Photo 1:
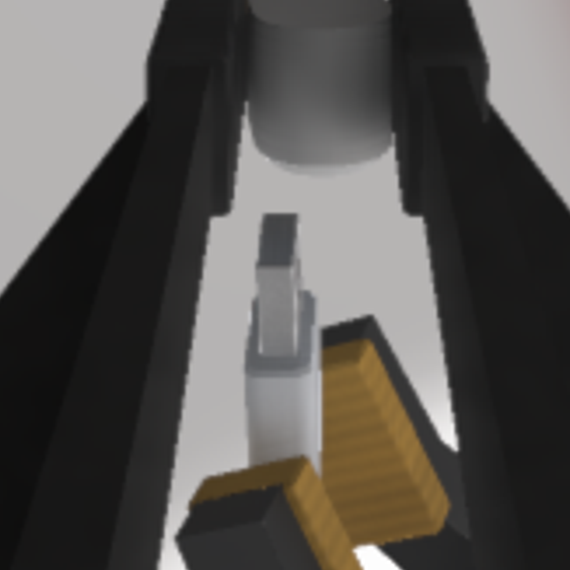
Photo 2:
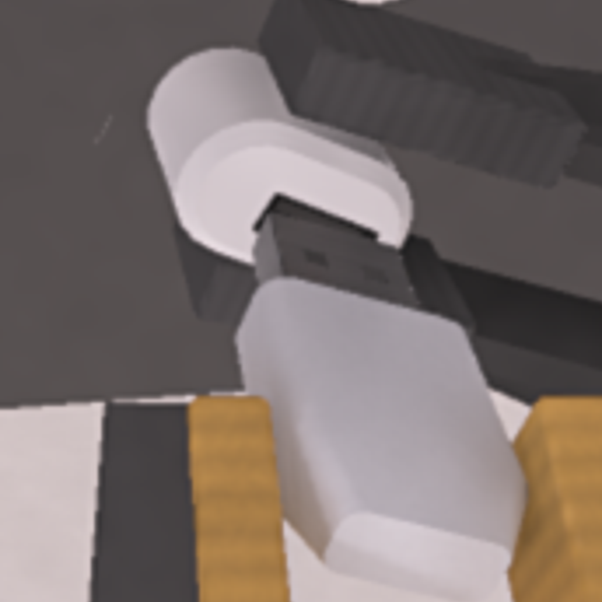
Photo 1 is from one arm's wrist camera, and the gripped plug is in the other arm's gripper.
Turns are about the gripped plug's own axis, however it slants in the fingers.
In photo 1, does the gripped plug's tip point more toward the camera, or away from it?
Toward
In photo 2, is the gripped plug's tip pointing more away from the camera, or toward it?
Away
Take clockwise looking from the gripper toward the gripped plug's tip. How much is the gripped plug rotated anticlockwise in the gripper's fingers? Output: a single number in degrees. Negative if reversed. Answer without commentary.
-17
